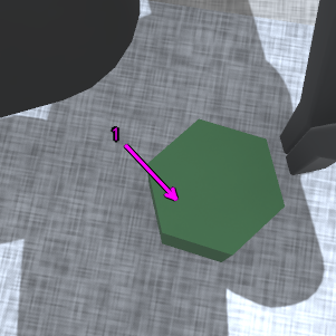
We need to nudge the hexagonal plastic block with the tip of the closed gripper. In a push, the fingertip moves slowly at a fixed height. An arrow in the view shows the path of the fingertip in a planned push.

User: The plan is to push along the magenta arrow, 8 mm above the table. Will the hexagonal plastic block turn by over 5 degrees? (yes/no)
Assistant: yes
